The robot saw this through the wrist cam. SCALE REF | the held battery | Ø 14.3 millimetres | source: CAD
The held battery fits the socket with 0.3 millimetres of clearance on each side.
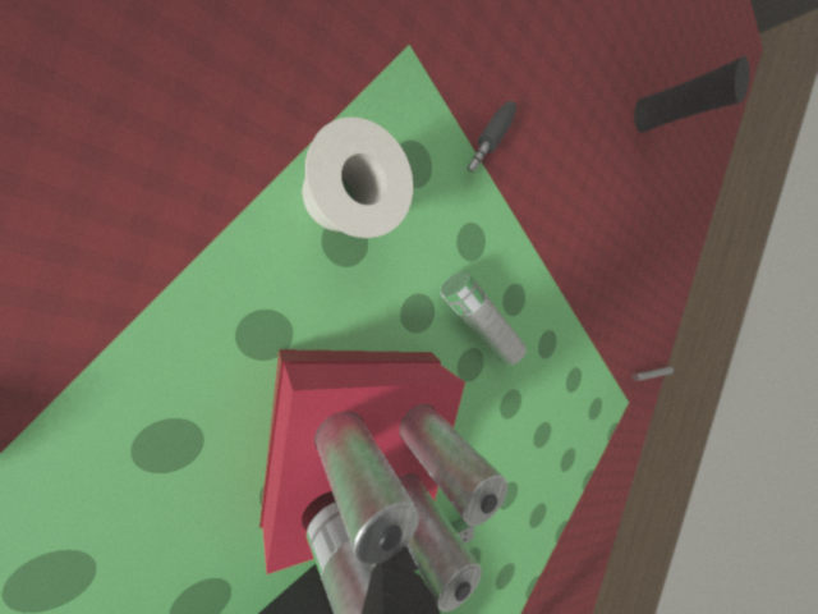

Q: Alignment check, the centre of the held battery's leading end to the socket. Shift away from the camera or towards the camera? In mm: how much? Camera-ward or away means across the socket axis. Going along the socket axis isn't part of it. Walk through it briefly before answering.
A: Tip at x=331, y=521, socket at x=326, y=511
Gap along the axis ≈ 6.9 mm
Pushed straight in, it lands at x=325, y=502
Its miss has a component of 8.9 px towards the camera
Scale that way ≈ 2.36 px/mm
Offset = 8.9 / 2.36 = 3.8 mm
Answer: away, 3.8 mm
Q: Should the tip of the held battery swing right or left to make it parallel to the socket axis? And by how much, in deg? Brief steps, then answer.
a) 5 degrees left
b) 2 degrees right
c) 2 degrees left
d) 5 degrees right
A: Tip at x=331, y=521
20 mm back along its center line: x=362, y=590
If it were straight, that would be at x=354, y=592
The difference has a component of 9.5 px right
At about 4.88 px/mm, that's 9.5 / 4.88 = 1.9 mm
Its back end leans asin(1.9 / 20) = 5° that way, so its tip points left
Answer: d
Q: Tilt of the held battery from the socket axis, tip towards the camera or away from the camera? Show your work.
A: If it were straight, the held battery would be seen about 51° from end-on
It's seen about 55° from end-on
Its back end leans 55 - 51 = 4° away from the camera, so its tip points towards the camera
Answer: towards
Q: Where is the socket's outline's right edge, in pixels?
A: x=349, y=499
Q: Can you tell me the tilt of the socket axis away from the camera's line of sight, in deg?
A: 49 degrees
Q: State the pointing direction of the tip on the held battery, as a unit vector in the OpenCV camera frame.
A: [-0.58, -0.30, 0.76]
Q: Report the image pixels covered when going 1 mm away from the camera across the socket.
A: 2.3
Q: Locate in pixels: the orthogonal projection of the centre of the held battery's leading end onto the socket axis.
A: x=332, y=531
